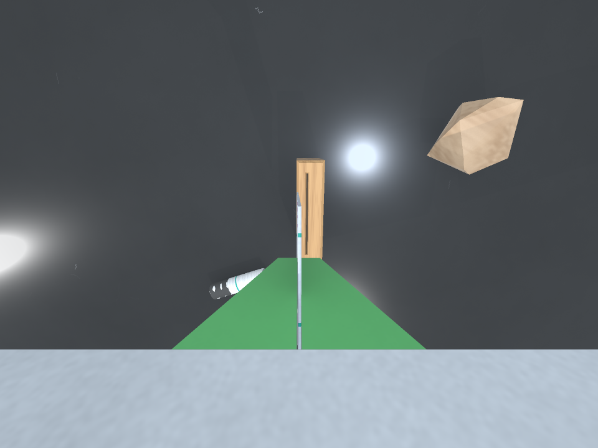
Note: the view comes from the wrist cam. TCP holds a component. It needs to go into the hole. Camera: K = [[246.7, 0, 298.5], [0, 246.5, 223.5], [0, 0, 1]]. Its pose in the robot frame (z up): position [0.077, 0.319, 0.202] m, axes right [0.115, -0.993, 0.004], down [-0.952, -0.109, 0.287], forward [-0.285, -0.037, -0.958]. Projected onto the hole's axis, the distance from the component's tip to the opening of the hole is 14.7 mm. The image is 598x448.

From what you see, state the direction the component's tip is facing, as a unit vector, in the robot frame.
[-0.12, -0.01, -0.99]

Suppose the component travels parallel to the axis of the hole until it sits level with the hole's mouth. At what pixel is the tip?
[297, 229]

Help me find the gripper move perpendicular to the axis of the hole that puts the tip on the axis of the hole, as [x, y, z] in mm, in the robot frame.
[10.0, -4.9, 0.0]

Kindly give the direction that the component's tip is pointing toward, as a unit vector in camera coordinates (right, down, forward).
[-0.01, -0.17, 0.99]

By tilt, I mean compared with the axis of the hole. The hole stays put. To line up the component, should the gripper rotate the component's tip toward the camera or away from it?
Rotate the tip 7° toward the camera.

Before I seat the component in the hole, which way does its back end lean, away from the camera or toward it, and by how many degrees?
Toward the camera, by 7 degrees.

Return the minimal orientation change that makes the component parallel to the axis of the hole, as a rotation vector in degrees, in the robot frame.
[0, -7, 0]

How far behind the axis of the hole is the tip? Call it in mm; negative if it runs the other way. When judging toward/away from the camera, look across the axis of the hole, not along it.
9.0

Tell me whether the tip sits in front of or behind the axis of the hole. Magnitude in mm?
behind, 9.0 mm

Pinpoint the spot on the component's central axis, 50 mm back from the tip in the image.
[298, 264]

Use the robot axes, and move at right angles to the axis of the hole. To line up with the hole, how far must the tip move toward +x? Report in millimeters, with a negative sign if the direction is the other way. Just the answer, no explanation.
10.0

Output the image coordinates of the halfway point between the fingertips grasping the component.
[298, 273]

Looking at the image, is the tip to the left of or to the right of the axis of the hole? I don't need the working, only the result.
left

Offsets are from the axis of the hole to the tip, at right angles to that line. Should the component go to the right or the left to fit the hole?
It should go to the right.

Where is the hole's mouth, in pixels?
[306, 215]

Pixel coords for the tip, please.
[297, 237]
